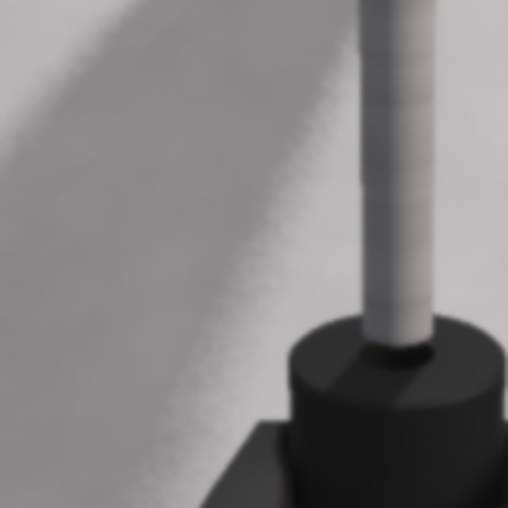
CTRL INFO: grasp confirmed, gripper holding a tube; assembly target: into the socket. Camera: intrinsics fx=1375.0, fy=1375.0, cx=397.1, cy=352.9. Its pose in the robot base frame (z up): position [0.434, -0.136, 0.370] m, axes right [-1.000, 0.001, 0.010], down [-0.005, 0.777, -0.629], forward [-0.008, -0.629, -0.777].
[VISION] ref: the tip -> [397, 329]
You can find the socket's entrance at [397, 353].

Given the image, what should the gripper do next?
It's lined up and straight, so push it straight in.
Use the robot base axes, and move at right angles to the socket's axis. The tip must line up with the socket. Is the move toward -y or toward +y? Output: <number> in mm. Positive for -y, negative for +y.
0.0
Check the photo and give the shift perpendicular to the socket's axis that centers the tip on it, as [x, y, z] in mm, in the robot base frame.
[0.0, 0.0, 0.0]
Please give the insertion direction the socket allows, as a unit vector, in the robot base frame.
[-0.01, 0.43, -0.90]
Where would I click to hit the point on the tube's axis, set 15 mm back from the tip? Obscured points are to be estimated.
[397, 167]
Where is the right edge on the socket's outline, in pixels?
[435, 353]
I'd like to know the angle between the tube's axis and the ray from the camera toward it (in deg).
65.3°
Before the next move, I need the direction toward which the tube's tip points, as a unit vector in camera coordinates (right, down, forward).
[0.00, 0.90, 0.43]
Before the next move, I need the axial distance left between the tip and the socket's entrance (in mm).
2.3 mm
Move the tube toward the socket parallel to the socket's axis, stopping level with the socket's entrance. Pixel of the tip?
[397, 353]
